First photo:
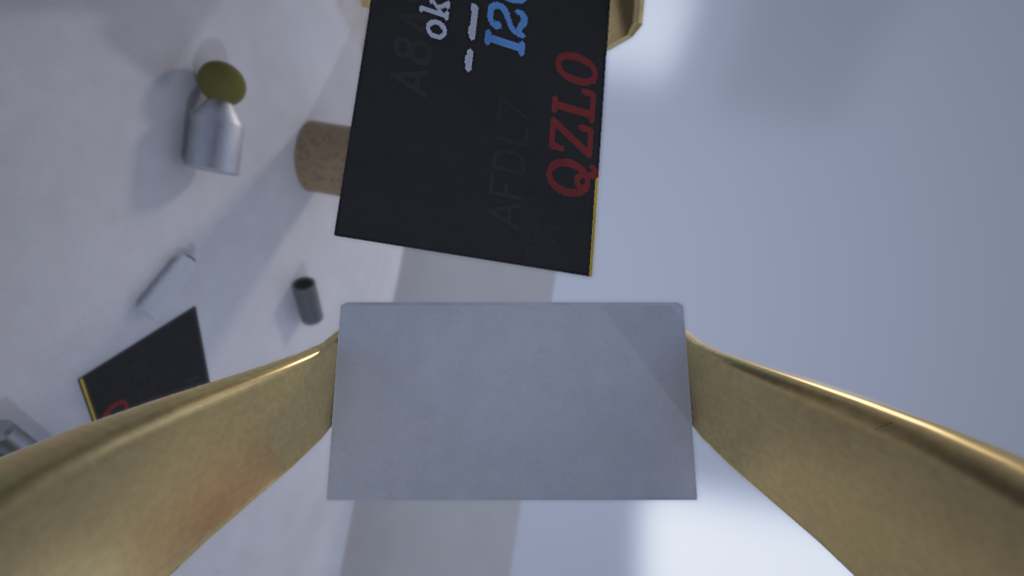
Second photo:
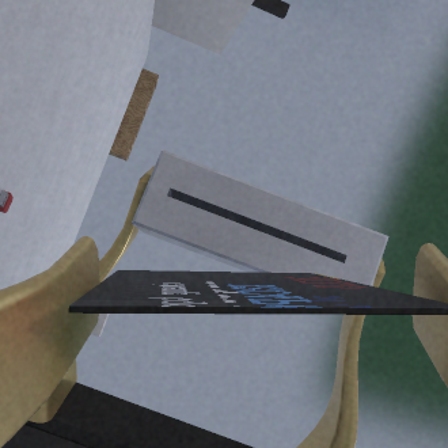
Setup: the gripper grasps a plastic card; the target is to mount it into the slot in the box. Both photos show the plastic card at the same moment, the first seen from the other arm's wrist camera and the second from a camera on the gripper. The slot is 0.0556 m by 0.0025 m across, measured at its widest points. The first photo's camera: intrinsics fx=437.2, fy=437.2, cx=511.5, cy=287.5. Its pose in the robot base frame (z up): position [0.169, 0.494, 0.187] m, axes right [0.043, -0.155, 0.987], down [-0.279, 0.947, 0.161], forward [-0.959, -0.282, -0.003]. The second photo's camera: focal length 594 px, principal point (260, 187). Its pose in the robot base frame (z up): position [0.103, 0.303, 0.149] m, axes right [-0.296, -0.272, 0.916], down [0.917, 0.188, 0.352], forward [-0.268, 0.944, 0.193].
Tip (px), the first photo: (474, 258)
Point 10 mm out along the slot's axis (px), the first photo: (504, 268)
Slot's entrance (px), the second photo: (257, 225)

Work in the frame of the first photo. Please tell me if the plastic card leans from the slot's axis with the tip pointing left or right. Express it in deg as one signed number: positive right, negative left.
-5

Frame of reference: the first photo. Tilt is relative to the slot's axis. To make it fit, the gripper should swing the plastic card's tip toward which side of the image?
Right

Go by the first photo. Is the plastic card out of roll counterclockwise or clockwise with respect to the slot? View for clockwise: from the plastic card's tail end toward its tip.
Counterclockwise
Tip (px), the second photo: (219, 273)
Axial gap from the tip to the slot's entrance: 8.2 mm

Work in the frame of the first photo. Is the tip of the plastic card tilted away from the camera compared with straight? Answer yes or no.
yes
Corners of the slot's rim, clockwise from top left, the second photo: (170, 187), (347, 255), (344, 263), (166, 195)
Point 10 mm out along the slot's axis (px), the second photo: (260, 222)

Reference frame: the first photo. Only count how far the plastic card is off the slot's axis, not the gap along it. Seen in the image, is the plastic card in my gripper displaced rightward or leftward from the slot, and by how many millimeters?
Leftward, 6.6 mm

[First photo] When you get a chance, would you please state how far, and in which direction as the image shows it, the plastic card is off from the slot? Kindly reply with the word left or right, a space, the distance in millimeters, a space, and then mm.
left 6.6 mm
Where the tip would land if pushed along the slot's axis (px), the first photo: (474, 297)
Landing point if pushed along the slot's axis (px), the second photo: (218, 273)
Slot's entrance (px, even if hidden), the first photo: (504, 309)

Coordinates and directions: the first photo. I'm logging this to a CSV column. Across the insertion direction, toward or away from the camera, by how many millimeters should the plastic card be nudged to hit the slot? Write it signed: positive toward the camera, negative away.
-16.6

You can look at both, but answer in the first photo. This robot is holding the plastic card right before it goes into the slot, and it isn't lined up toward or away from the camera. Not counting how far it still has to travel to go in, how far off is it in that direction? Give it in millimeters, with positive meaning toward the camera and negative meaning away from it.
+16.6 mm
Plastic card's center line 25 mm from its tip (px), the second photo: (229, 279)
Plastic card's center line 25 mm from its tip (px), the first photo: (486, 143)

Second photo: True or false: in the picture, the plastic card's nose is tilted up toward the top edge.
True
